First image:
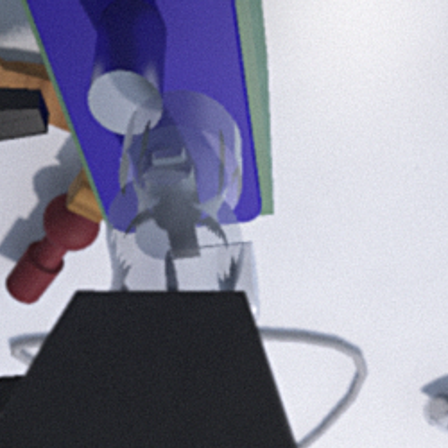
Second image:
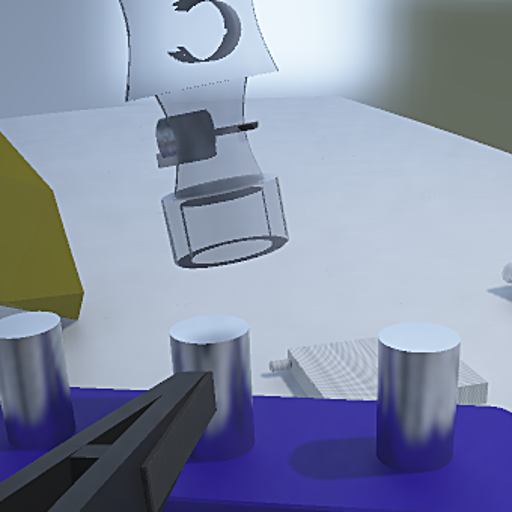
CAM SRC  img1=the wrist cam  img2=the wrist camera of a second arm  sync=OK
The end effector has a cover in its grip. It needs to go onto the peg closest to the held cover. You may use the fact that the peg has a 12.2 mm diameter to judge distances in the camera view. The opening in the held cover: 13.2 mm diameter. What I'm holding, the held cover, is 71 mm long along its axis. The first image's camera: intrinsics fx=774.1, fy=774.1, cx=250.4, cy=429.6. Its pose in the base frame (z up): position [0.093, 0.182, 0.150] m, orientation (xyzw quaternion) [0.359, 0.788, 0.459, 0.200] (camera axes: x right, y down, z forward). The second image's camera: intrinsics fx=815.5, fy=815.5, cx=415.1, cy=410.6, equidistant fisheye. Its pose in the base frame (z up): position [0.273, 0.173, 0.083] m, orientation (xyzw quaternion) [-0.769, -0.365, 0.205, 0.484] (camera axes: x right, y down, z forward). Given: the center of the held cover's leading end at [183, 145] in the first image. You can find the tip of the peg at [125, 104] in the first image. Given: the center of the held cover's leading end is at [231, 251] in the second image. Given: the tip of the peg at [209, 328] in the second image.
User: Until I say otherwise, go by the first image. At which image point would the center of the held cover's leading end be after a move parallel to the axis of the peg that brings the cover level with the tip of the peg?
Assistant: [185, 106]
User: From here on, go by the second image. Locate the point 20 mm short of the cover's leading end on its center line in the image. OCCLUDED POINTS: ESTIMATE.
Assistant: [208, 127]
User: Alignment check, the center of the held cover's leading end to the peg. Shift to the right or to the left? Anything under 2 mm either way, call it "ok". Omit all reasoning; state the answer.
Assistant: left
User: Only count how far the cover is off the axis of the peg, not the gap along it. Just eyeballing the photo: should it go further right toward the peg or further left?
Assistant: It should go further left.
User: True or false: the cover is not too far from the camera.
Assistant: False
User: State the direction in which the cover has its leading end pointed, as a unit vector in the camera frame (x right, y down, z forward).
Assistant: [0.13, 0.90, 0.42]
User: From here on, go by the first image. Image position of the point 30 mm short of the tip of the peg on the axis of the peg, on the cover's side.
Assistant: [112, 238]
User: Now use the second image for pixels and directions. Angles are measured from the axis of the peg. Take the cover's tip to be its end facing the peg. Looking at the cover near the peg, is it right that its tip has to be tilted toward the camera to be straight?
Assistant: No
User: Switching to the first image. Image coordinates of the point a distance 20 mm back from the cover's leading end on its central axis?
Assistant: [178, 219]
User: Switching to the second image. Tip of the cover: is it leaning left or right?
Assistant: Right.
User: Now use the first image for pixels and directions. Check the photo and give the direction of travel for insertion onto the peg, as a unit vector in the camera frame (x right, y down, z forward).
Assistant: [-0.01, -0.87, 0.50]
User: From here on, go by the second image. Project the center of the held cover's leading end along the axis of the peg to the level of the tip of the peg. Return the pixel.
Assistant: [234, 307]
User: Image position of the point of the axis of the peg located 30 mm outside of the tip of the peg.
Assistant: [200, 130]
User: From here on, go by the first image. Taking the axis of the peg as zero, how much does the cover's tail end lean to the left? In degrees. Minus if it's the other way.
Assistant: 1.5
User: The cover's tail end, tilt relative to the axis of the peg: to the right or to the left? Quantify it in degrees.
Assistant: 1.5° left
